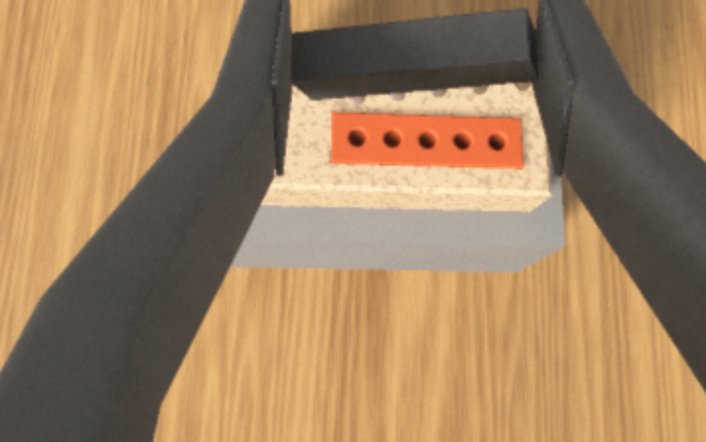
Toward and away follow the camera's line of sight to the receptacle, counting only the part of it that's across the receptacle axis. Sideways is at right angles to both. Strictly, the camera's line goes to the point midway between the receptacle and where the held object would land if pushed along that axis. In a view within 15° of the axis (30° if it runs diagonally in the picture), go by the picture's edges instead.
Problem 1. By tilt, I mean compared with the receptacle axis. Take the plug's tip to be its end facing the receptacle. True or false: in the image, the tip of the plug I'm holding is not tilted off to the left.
True
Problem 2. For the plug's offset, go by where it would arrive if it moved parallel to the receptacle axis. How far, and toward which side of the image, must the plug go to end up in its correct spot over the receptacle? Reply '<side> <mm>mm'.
right 3mm
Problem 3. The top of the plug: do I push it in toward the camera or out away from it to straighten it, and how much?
Out away from the camera, 12 degrees
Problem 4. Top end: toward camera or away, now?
toward
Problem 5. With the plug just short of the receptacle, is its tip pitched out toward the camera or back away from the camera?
Back away from the camera
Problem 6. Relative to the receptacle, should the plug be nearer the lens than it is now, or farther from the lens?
Farther
